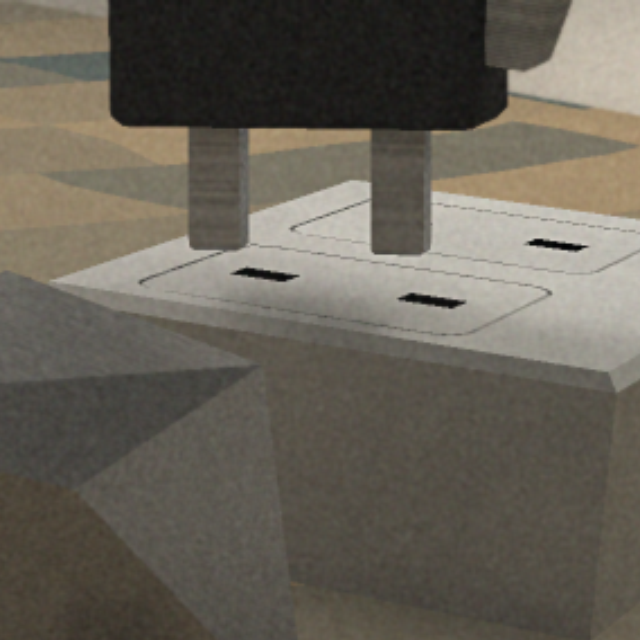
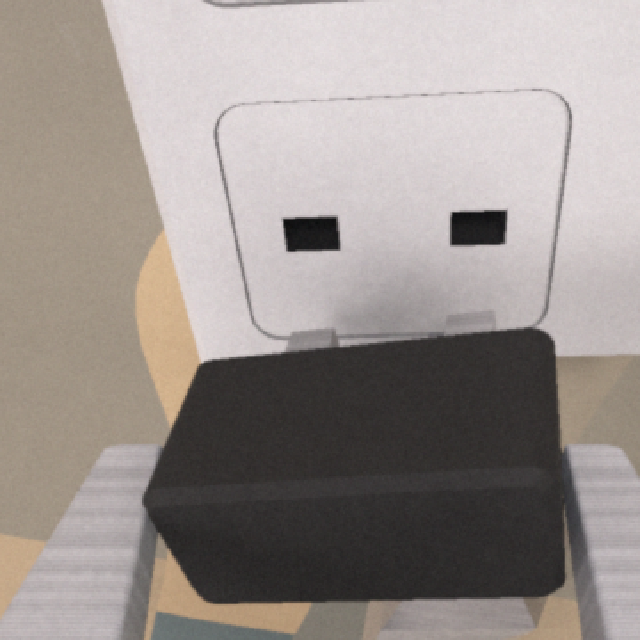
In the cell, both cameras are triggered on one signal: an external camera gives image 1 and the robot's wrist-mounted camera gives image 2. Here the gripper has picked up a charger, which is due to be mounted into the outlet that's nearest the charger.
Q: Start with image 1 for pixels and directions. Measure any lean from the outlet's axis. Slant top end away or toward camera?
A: toward
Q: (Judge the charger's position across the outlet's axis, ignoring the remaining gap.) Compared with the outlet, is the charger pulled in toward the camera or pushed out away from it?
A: Pulled in
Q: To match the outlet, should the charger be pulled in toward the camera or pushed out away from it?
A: Pushed out
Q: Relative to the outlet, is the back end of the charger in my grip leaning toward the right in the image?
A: No
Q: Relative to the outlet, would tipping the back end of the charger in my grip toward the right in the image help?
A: Yes
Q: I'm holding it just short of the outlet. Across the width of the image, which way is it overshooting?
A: To the left.
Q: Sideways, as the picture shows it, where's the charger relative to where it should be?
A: Too far left
